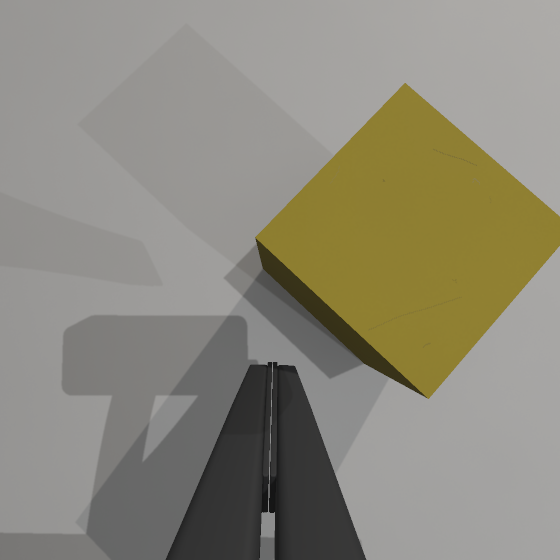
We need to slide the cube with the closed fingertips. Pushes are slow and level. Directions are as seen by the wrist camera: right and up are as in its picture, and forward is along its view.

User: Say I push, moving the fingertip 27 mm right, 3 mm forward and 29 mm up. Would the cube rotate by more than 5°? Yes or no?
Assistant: No

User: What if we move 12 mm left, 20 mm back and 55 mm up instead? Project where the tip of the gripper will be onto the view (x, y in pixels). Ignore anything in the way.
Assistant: [215, 160]

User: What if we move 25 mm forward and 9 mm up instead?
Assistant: [273, 334]

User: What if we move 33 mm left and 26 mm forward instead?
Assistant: [183, 357]

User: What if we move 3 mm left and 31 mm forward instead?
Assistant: [265, 354]
